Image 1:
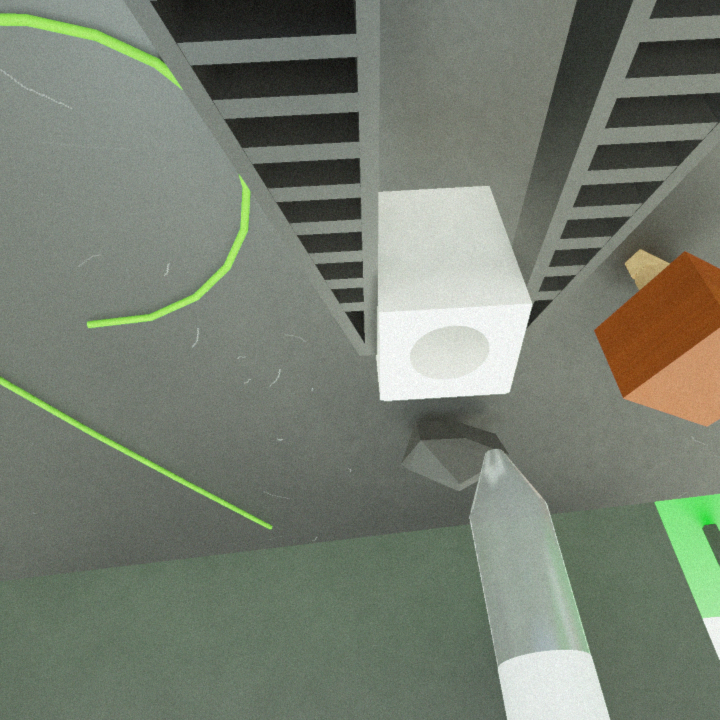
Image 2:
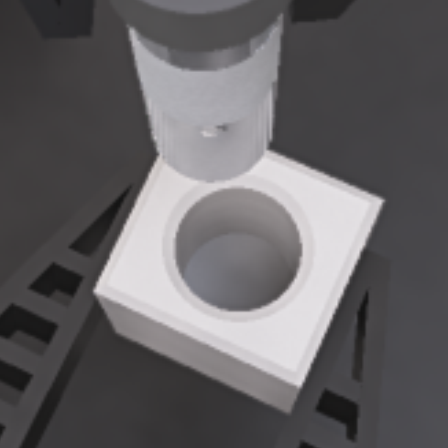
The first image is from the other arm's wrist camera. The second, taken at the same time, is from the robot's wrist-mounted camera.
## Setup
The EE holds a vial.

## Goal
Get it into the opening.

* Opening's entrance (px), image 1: x=450, y=359
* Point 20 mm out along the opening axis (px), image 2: x=237, y=219

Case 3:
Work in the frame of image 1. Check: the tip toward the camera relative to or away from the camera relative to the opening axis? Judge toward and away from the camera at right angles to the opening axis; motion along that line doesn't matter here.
Away
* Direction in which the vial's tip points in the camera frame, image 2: [0.13, 0.29, 0.95]
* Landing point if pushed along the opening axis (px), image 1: x=475, y=377
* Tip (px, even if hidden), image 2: x=213, y=149

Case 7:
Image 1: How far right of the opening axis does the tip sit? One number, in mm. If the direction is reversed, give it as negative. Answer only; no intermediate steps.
4.7
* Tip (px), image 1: x=494, y=453
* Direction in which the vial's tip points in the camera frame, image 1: [-0.06, -0.75, 0.66]
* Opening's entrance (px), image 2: x=237, y=246
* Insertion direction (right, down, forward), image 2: [0.13, 0.29, 0.95]
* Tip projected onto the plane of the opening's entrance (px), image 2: x=215, y=184
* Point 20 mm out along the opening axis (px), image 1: x=465, y=431
